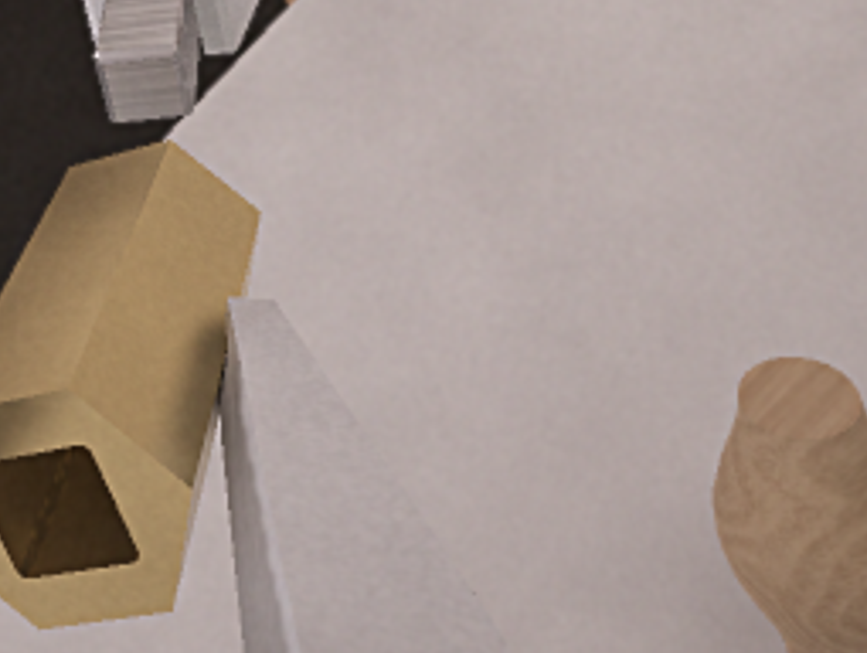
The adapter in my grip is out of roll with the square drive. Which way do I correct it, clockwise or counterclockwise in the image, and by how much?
Clockwise, by 13°.
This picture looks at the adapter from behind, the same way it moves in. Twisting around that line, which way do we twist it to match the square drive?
Clockwise.
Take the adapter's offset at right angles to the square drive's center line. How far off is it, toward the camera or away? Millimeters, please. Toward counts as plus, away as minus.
-3.5 mm
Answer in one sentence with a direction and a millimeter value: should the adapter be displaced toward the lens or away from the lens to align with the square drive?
It should be displaced 3.5 mm toward the lens.
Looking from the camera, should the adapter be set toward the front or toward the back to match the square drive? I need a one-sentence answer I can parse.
It should be set toward the front.
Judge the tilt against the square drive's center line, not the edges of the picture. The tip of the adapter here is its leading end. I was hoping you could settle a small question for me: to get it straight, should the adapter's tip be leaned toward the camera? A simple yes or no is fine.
Yes
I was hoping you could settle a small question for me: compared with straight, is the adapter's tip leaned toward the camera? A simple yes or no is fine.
No
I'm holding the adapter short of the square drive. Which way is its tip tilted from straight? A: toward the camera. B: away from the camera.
B
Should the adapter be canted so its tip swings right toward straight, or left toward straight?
Left
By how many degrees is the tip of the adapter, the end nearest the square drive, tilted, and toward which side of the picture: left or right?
9° to the right
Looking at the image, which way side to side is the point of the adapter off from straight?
Right
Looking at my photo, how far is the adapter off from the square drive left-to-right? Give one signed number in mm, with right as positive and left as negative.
+4.2 mm
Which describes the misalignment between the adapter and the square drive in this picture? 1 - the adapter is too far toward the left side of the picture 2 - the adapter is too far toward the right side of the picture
2
